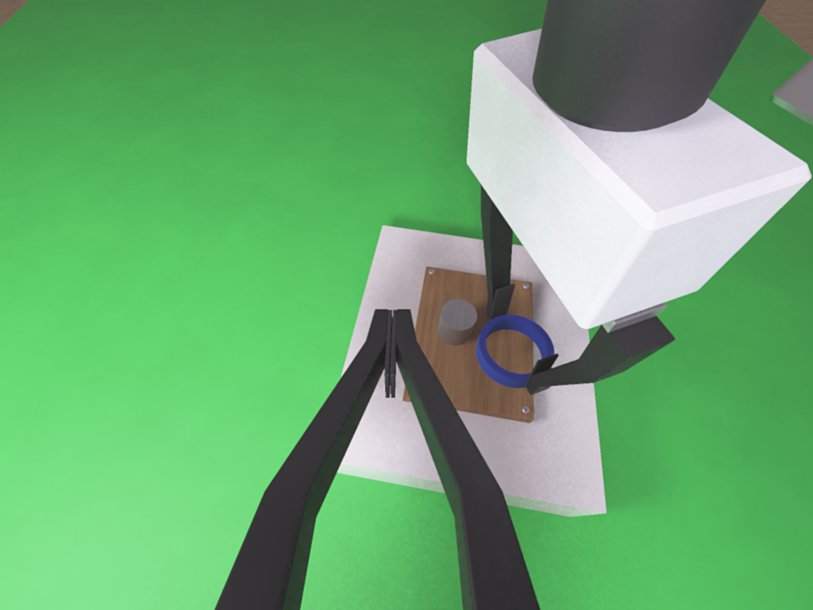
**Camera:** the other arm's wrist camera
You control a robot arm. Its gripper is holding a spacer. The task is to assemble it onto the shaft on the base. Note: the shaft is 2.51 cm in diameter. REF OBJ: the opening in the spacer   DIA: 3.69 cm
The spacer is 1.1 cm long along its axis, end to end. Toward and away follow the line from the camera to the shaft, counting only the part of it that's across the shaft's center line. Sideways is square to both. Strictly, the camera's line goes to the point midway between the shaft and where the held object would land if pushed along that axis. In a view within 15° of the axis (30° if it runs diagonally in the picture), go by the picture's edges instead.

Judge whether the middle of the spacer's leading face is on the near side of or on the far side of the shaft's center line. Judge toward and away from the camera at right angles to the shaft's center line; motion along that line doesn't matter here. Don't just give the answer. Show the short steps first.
Bottom at (511, 354), shaft at (458, 314)
Gap along the axis ≈ 9.3 mm
Pushed straight on, it lands at (507, 360)
Its miss has a component of 22.0 px to the near side
Scale that way ≈ 1.3 px/mm
Offset = 22.0 / 1.3 = 16.9 mm
=> Near side
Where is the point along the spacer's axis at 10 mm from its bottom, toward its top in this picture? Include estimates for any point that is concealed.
(516, 346)
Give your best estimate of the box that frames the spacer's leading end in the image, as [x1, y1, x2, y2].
[475, 324, 548, 388]
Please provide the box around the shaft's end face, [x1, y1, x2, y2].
[440, 299, 477, 330]
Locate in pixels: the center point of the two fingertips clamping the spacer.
(515, 348)
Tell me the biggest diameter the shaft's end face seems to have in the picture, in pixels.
37 px
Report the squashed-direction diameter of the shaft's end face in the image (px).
31 px
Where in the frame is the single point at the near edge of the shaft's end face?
(451, 328)
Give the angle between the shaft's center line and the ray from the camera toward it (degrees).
32 degrees
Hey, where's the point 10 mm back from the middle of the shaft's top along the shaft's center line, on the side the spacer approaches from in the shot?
(461, 306)
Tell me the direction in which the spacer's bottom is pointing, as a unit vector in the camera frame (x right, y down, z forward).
[-0.03, 0.58, 0.81]
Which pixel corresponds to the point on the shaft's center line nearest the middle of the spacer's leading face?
(461, 307)
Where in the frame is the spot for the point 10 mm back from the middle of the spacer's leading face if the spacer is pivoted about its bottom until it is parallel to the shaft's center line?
(516, 347)
